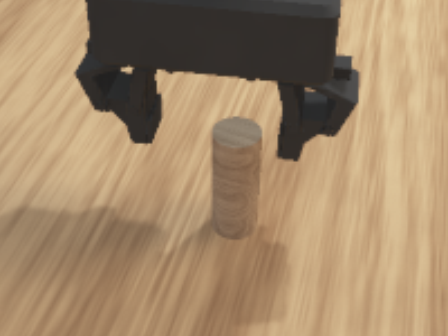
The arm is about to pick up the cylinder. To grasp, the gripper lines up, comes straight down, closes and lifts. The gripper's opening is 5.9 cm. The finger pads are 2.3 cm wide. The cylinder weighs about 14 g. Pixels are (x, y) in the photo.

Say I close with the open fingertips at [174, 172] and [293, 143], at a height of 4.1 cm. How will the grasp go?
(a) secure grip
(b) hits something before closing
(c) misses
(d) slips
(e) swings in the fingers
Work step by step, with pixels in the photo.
Way in: clear.
The fingers overlap it by 1.5 cm from their tips.
Width at the pads: 2.2 cm
Once gripped, the pads press on it head-on.
Weight: about 14 g
Center of mass: [235, 179], 0.1 cm horizontally from the middle of where it's gripped
The pads can hold that.
Answer: a
